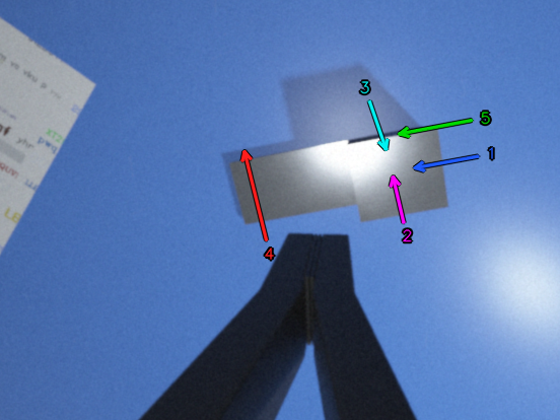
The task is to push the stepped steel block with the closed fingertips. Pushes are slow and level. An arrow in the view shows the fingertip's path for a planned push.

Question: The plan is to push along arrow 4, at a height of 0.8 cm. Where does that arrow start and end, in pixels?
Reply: From (266, 239) to (244, 151)

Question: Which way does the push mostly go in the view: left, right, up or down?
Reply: up

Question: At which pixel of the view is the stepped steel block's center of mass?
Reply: (371, 172)

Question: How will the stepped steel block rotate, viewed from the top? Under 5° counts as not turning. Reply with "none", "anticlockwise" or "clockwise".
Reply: clockwise
